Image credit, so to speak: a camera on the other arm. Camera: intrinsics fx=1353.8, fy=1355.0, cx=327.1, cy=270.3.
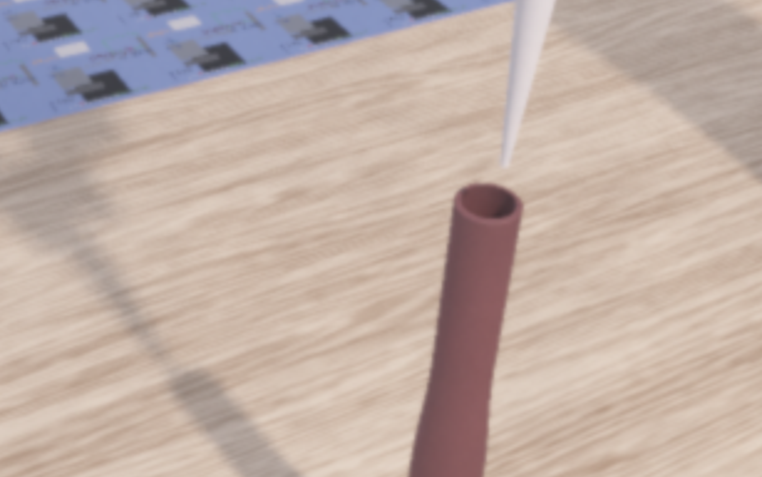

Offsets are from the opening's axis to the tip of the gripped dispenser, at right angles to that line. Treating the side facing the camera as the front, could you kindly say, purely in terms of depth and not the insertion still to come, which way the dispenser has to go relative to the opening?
Toward the back
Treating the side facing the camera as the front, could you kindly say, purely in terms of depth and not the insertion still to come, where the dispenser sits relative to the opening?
In front of it
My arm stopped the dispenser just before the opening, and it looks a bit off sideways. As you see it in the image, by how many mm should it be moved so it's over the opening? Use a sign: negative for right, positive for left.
+2.1 mm
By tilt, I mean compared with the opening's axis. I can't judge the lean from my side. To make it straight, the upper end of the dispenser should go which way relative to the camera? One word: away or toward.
toward
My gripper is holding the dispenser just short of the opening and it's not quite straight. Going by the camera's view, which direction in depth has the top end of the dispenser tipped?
Away from the camera
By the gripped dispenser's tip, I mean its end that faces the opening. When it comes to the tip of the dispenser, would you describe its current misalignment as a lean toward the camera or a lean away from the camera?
Toward
